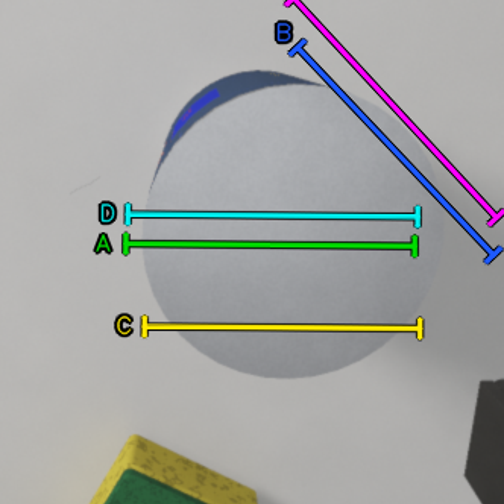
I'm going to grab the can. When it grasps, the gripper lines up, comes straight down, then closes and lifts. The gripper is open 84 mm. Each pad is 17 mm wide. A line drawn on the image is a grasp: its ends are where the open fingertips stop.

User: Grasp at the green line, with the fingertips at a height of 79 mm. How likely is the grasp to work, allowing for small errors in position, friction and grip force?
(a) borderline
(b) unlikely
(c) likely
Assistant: c
